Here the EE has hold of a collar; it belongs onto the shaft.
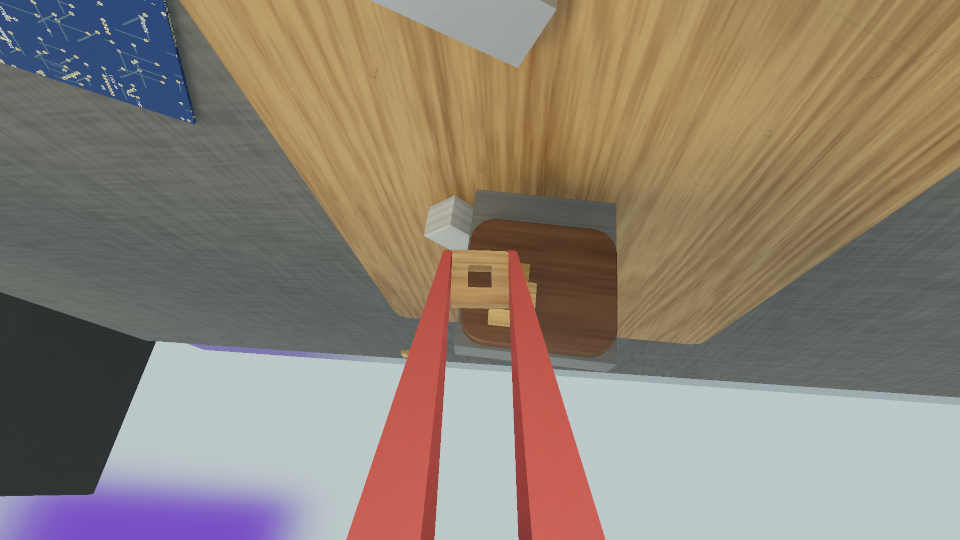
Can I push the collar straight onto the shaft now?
No. Swing the collar's tail end 2.8° left, pivoting on its leading end. Turn it 6.0° clockwise, as seen from its tail end. Shift the collar 11 mm right and 6 mm to the far side. Then slide it straight on.
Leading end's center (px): [479, 282]
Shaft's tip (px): [518, 272]
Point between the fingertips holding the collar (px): [480, 254]
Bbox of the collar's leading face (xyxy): [450, 256, 507, 309]
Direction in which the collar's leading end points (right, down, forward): [-0.06, 0.39, 0.92]
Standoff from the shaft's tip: 4 mm
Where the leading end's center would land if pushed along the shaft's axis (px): [479, 287]
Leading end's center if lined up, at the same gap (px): [519, 267]
